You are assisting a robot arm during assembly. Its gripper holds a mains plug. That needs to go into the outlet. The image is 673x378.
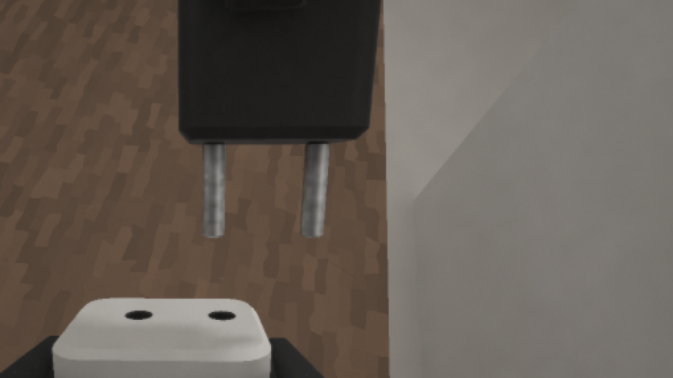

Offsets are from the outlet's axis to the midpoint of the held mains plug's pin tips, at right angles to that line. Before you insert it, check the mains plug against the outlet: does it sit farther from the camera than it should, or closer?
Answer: Closer
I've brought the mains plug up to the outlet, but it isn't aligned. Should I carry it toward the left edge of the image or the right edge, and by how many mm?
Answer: The left edge, 16.8 mm
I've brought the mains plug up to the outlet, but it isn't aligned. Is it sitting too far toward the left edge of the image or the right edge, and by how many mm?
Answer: The right edge, 16.8 mm
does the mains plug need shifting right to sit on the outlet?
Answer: no
